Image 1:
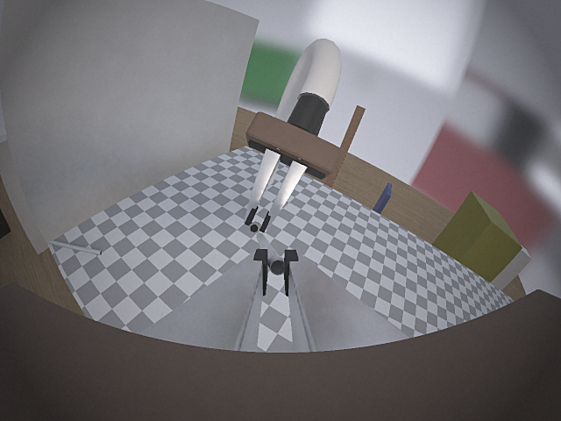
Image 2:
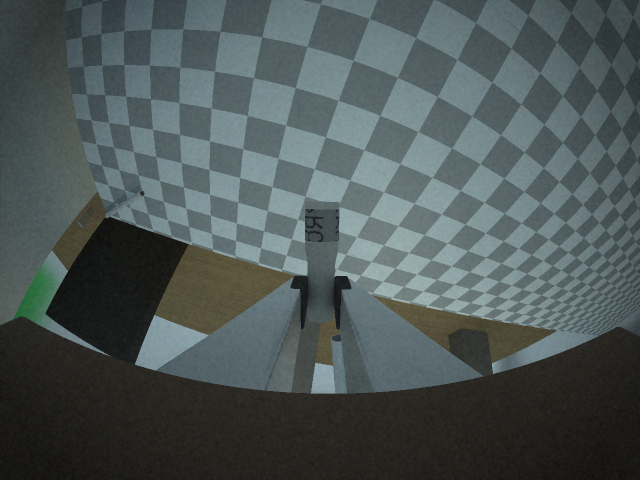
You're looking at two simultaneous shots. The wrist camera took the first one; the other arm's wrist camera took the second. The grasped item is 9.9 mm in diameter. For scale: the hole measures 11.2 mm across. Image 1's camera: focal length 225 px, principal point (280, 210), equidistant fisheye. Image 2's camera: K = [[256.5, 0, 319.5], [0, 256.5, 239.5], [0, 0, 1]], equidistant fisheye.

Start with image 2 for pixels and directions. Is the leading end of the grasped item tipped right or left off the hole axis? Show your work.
Leading end at (338, 337)
30 mm back along its center line: (340, 373)
If it were straight, that would be at (336, 373)
The difference has a component of 4.3 px right
At about 1.43 px/mm, that's 4.3 / 1.43 = 3.0 mm
Its rear end leans asin(3.0 / 30) = 6° that way, so its leading end points left
Answer: Left

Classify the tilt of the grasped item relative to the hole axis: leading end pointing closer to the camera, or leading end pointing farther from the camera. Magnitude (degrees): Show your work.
Leading end at (338, 337)
30 mm back along its center line: (340, 373)
If it were straight, that would be at (336, 373)
The difference has a component of 0.4 px farther from the camera
At about 0.84 px/mm, that's 0.4 / 0.84 = 0.5 mm
Its rear end leans asin(0.5 / 30) = 1° that way, so its leading end points closer to the camera
Answer: 1 degree closer

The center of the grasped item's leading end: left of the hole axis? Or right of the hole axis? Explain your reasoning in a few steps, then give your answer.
Leading end at (338, 337), hole at (320, 317)
Gap along the axis ≈ 17.7 mm
Pushed straight in, it lands at (339, 313)
Its miss has a component of 19.0 px right
Scale that way ≈ 1.63 px/mm
Offset = 19.0 / 1.63 = 11.7 mm
Answer: Right

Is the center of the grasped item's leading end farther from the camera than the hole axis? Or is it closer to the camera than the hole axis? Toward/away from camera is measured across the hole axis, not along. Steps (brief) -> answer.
Leading end at (338, 337), hole at (320, 317)
Gap along the axis ≈ 17.7 mm
Pushed straight in, it lands at (339, 313)
Its miss has a component of 4.1 px farther from the camera
Scale that way ≈ 0.67 px/mm
Offset = 4.1 / 0.67 = 6.1 mm
Answer: Farther
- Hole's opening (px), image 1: (254, 228)
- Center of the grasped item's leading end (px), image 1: (259, 236)
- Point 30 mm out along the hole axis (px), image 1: (252, 229)
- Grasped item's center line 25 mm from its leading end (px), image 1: (261, 238)
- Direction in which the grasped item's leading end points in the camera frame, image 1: [-0.16, 0.00, 0.99]
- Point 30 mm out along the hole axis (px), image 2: (319, 357)
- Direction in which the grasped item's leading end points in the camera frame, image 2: [-0.09, -0.98, -0.15]
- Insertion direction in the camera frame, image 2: [0.02, -0.99, -0.14]
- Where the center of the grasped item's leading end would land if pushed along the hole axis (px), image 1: (260, 235)

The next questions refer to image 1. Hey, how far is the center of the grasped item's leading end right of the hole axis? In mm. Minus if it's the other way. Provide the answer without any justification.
+8.6
